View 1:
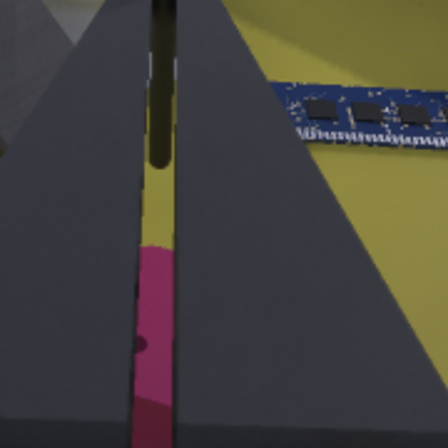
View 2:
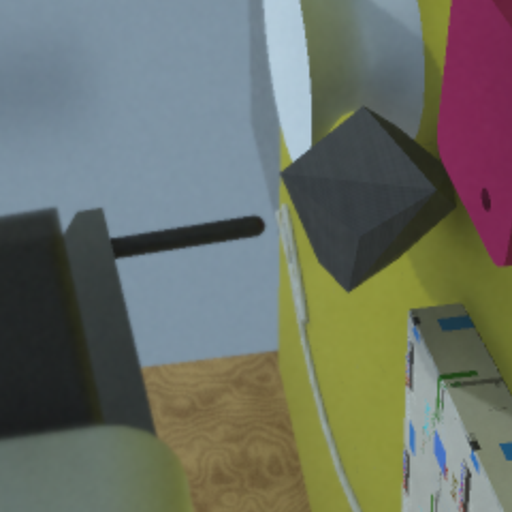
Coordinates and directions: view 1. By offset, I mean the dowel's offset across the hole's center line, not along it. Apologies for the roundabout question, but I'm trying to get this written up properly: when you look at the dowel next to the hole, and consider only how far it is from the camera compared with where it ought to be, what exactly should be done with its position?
Move it farther from the camera

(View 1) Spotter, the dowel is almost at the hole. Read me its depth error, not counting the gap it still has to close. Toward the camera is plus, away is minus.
+2 mm

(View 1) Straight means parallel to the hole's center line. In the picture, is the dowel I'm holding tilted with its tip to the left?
No

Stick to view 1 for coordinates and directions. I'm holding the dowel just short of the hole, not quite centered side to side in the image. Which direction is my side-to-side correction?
Leftward.

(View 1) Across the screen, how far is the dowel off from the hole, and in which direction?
2 mm to the right
